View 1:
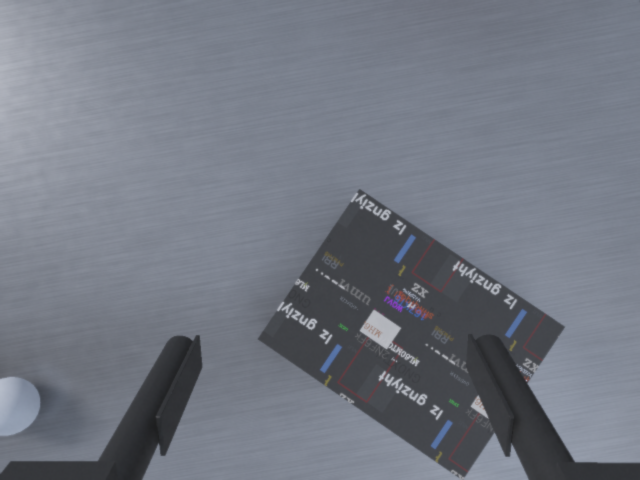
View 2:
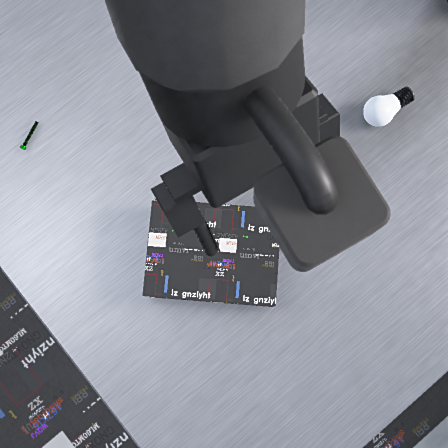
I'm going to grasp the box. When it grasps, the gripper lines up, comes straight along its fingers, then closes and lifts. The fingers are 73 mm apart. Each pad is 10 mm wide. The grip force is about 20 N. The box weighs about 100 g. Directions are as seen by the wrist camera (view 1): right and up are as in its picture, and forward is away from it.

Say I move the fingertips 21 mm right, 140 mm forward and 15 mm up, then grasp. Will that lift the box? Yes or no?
No

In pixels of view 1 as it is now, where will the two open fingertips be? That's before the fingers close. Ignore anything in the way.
[298, 270] and [437, 269]

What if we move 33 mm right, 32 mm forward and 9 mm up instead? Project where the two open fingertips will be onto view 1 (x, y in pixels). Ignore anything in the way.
[319, 305] and [540, 304]

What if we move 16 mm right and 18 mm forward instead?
[264, 339] and [502, 338]

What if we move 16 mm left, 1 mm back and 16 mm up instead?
[141, 294] and [407, 292]

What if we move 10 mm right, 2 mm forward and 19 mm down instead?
[239, 415] and [501, 415]

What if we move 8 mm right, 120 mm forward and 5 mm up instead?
[269, 292] and [418, 292]

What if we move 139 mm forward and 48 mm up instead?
[257, 208] and [396, 206]

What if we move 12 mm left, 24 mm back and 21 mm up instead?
[129, 281] and [443, 279]

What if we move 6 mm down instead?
[201, 374] and [466, 373]
